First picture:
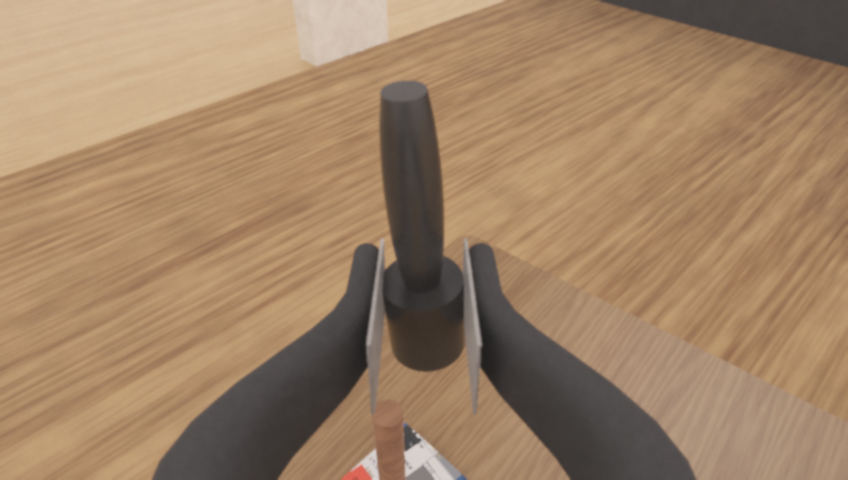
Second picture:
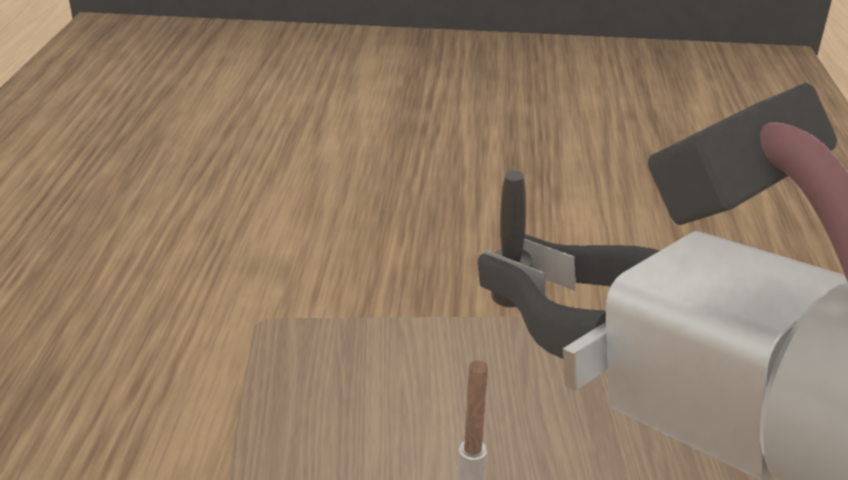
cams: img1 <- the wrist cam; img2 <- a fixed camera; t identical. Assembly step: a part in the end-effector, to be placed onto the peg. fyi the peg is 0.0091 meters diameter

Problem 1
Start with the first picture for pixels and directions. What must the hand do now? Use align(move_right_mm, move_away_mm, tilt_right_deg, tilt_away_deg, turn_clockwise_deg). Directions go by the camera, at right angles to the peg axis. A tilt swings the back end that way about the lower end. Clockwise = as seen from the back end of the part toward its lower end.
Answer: align(-11.3, 6.7, 4, 0, 0)
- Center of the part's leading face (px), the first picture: (427, 341)
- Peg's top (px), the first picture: (387, 413)
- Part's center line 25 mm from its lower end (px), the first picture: (420, 264)
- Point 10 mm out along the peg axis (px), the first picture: (385, 393)
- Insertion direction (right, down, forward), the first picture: [0.00, 0.76, 0.65]
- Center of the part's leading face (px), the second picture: (510, 295)
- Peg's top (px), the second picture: (478, 366)
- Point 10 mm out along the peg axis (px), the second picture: (479, 350)
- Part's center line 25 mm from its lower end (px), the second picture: (512, 251)
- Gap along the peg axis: 39.9 mm
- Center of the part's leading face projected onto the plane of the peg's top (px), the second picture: (504, 362)
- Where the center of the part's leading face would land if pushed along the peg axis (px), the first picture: (427, 431)

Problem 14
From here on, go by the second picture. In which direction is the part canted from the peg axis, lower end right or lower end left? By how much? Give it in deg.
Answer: 2.5° right

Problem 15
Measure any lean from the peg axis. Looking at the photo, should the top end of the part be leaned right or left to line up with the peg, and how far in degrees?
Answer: Right, 2.5°
